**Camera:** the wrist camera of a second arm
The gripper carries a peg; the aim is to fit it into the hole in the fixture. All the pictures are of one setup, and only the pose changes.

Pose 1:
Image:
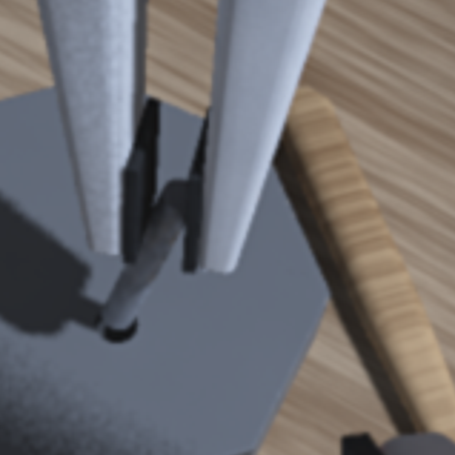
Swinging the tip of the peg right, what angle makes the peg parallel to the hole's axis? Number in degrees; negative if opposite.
+11
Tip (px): (117, 315)
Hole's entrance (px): (116, 324)
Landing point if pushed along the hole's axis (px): (116, 323)

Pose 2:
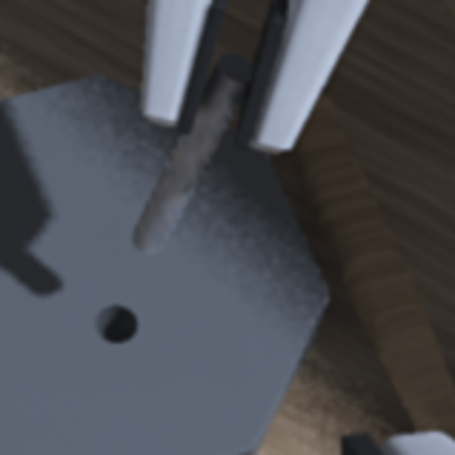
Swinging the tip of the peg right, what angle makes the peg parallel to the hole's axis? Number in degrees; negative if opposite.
+14
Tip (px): (147, 240)
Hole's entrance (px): (116, 324)
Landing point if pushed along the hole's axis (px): (138, 313)

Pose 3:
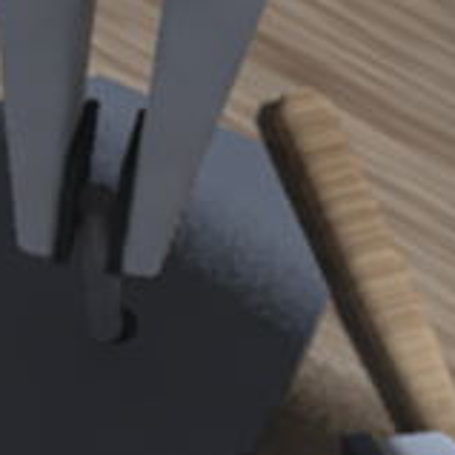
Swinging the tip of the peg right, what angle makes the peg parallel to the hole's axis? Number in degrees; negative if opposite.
-4
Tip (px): (105, 327)
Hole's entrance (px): (116, 324)
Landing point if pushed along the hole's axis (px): (104, 339)

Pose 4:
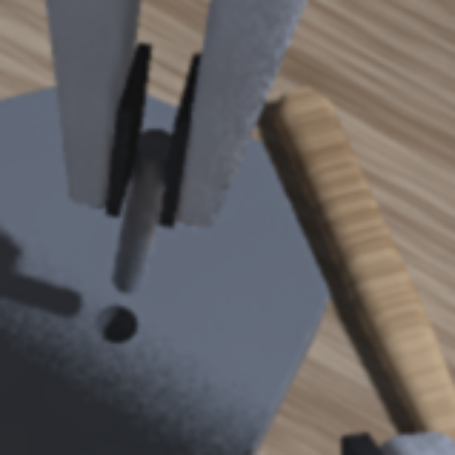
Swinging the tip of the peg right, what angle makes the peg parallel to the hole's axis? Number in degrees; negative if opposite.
+3
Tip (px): (128, 279)
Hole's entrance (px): (116, 324)
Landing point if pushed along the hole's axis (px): (124, 321)

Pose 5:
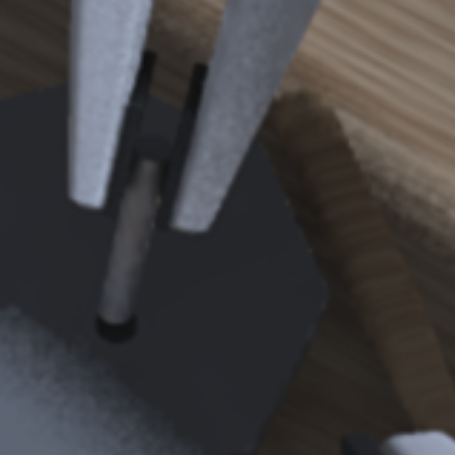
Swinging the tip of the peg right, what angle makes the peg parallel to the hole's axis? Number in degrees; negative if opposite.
+5
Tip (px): (115, 310)
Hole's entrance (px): (116, 324)
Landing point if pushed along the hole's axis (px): (112, 339)

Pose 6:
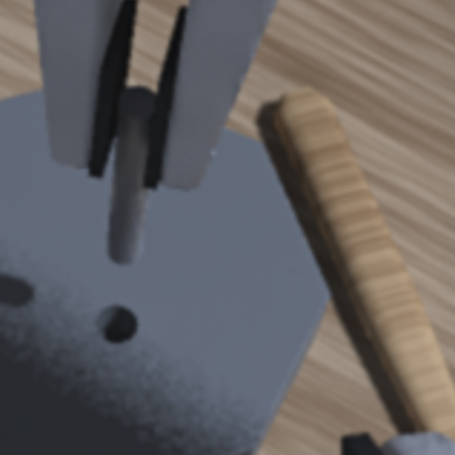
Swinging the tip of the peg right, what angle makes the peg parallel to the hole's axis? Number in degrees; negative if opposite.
0
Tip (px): (123, 250)
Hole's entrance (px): (116, 324)
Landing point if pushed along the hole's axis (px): (116, 324)

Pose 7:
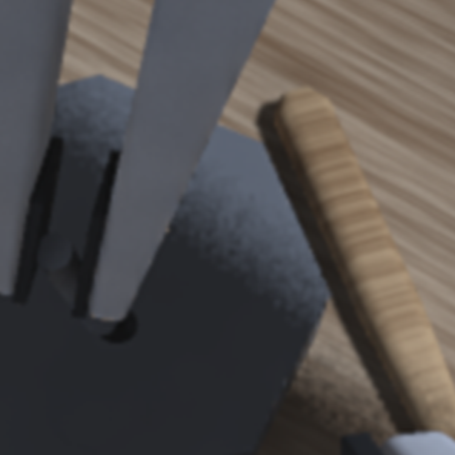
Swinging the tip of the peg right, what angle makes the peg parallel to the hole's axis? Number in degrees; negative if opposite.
-11
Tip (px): (101, 319)
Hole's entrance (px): (116, 324)
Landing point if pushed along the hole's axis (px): (99, 340)

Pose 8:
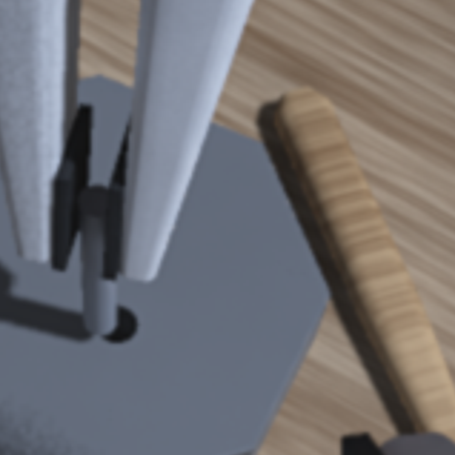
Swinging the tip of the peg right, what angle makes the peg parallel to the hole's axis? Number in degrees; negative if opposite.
-3
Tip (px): (100, 320)
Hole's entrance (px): (116, 324)
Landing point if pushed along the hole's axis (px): (99, 333)
